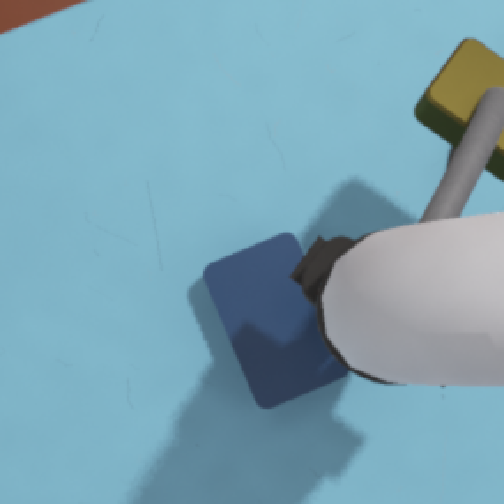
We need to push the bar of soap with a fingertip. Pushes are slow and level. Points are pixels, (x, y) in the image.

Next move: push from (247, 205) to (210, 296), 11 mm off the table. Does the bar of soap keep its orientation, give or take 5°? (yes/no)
no
